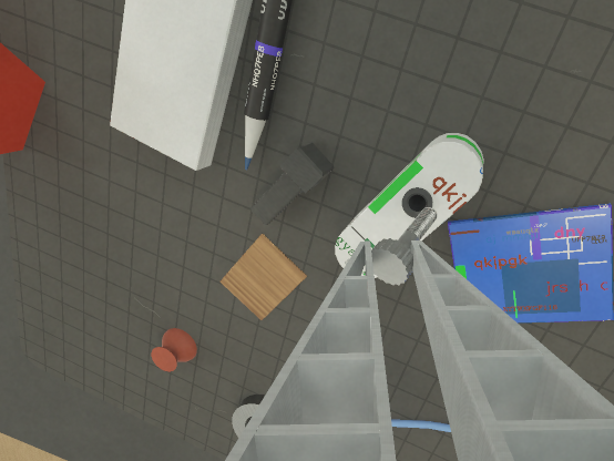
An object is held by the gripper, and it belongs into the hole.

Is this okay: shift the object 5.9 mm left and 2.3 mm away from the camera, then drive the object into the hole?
No. Tilt the object's back end 10 degrees right and 22 degrees towards the camera, pivoting on its tip. Then make that move, and guide it straight in.
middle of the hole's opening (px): (416, 203)
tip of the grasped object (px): (430, 213)
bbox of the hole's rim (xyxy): [408, 195, 425, 212]
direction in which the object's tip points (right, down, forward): [0.53, -0.57, 0.62]
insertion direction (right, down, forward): [0.28, -0.38, 0.88]
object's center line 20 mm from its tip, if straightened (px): (422, 233)
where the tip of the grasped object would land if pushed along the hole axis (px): (433, 204)
